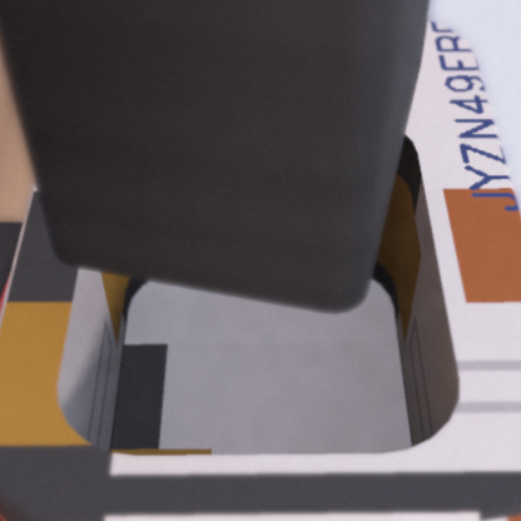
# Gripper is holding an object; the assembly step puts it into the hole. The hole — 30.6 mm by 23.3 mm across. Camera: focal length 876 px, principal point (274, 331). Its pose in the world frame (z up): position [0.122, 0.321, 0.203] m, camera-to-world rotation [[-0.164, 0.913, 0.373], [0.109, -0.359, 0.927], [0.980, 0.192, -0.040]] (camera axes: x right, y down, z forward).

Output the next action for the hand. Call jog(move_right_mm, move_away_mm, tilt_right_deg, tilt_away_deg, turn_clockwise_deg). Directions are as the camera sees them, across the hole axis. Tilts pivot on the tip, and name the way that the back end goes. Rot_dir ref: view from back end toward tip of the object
jog(0.0, -0.2, 0, 0, -14)
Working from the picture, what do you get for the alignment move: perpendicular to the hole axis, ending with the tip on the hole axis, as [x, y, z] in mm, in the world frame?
[0.1, -0.1, 0.1]
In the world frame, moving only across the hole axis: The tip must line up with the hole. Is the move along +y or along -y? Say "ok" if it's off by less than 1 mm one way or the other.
ok
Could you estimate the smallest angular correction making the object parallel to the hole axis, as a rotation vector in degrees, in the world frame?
[0, 0, 0]
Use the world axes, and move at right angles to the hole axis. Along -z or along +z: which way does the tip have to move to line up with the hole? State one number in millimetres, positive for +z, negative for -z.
0.1
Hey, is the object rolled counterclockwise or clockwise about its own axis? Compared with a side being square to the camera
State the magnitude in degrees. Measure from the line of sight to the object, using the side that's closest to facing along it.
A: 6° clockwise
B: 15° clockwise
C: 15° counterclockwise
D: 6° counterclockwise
B
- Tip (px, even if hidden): (256, 155)
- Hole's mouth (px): (259, 254)
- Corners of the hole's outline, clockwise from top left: (107, 114), (410, 112), (473, 453), (44, 456)
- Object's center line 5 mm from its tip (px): (255, 82)
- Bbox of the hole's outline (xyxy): [44, 112, 473, 456]
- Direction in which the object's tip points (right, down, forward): [0.00, 0.64, 0.77]
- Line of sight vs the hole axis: 45°
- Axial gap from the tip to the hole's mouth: 8.0 mm
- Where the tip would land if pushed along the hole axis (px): (258, 252)
